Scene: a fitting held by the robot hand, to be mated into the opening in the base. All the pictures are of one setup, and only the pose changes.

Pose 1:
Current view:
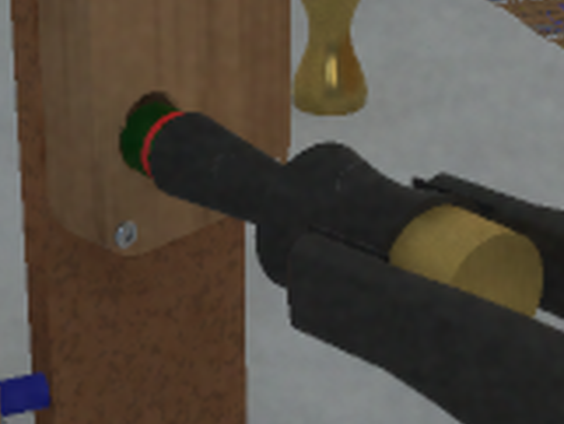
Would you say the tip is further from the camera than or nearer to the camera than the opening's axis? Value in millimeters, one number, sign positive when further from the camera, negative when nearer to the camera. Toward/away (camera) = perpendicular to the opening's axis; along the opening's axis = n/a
-2.9
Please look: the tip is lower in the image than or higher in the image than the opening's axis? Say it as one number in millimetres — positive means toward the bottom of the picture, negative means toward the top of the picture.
0.8
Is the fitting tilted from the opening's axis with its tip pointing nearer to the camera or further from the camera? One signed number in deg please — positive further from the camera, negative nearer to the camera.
6
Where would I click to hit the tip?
(148, 136)

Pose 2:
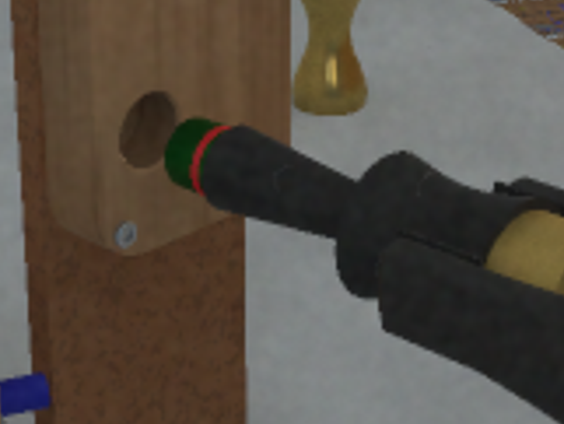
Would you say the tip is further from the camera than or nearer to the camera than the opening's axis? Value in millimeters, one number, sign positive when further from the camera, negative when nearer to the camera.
1.9
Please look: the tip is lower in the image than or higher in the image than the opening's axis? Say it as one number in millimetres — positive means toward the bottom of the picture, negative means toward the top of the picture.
0.6
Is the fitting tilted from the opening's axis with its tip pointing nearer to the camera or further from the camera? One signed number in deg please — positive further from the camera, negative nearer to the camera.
-1
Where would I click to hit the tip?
(189, 151)

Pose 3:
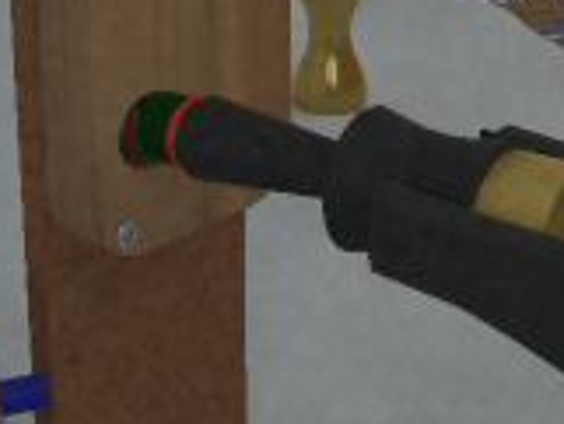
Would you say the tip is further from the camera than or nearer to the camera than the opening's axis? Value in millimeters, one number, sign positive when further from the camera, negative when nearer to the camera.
0.8
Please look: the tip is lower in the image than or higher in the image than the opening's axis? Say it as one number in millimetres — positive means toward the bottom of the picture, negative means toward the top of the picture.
-1.6
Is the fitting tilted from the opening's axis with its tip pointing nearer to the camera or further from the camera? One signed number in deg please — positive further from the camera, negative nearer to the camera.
-4
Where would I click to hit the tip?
(160, 125)

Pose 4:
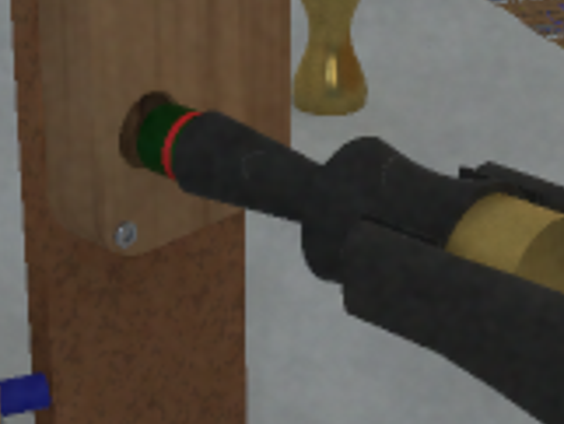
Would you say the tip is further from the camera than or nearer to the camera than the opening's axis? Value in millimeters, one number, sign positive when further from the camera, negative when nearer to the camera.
0.0
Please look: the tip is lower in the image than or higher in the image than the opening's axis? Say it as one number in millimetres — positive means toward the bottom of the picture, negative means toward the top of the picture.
0.0
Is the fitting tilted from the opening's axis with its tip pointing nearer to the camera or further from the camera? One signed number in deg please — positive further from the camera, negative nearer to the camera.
0
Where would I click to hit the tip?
(162, 136)

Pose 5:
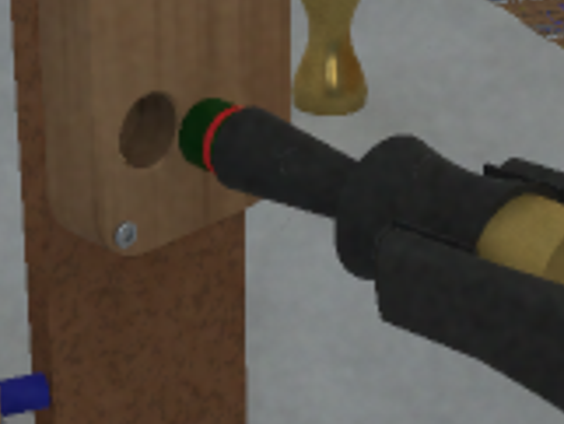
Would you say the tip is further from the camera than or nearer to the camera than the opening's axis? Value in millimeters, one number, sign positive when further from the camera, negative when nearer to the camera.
5.9
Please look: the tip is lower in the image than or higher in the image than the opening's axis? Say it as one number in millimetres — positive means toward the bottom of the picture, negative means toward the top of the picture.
-3.4
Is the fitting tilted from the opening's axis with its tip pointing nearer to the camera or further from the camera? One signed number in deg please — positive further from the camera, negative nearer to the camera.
3
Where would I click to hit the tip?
(204, 130)

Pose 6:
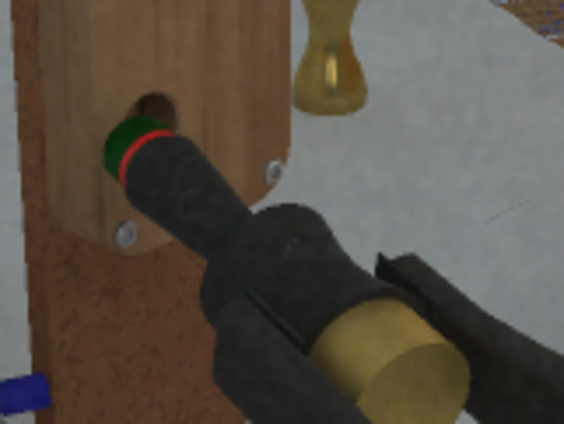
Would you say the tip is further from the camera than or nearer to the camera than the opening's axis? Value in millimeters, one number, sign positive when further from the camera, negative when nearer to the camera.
-4.6
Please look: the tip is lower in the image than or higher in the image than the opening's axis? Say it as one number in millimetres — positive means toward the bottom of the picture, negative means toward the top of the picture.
3.3
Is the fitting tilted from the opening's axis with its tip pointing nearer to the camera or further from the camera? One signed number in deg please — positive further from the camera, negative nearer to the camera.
8
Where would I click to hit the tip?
(133, 146)

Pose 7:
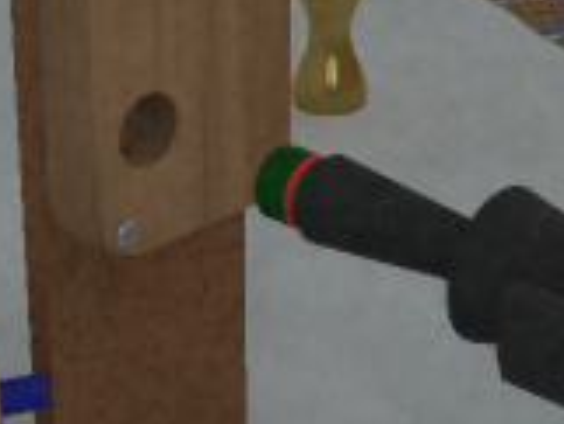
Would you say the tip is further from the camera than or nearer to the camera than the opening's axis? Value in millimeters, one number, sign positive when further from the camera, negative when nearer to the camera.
-0.1
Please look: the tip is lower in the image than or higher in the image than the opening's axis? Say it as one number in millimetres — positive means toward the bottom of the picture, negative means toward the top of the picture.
-0.1
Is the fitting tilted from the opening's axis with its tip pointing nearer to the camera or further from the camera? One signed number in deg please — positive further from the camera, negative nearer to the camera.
0
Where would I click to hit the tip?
(279, 180)

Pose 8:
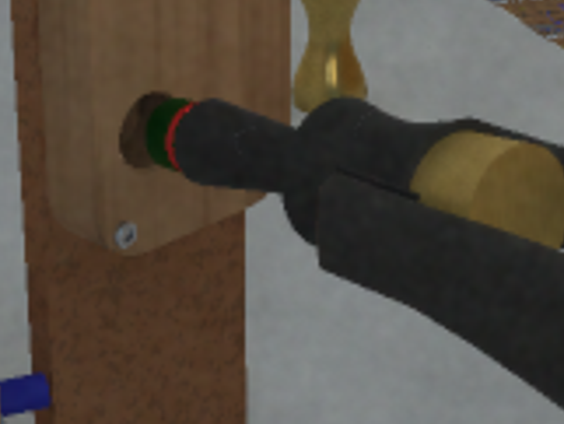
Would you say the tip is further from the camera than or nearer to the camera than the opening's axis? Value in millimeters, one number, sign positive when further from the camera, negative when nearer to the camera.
1.6
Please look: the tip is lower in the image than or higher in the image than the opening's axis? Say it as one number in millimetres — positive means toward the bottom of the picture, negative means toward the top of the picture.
-1.2
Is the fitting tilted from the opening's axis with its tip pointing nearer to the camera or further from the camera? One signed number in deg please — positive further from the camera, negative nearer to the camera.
10
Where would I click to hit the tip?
(172, 133)
